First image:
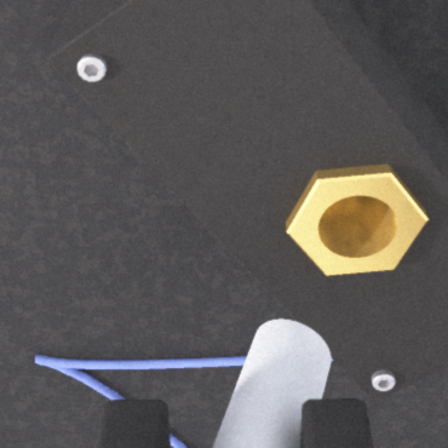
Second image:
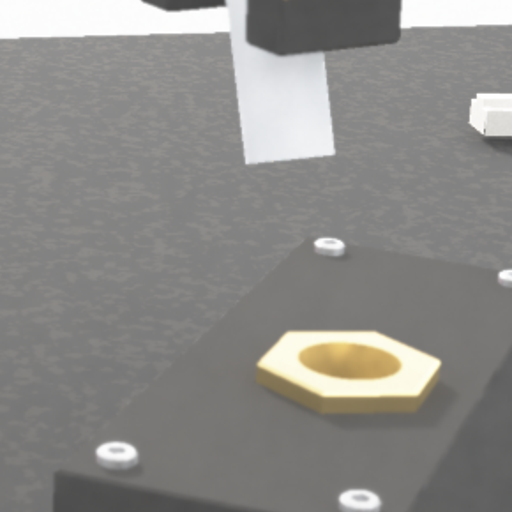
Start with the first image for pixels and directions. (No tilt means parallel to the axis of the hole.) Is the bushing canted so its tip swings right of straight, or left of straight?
Right
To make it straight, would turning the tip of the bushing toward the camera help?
Yes
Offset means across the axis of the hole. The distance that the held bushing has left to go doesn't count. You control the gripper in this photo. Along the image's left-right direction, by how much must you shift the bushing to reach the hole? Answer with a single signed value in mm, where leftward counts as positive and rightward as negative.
-13.3 mm
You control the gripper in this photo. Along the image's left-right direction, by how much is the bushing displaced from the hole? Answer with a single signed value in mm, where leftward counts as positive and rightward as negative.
+13.3 mm
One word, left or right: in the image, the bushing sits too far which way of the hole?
left
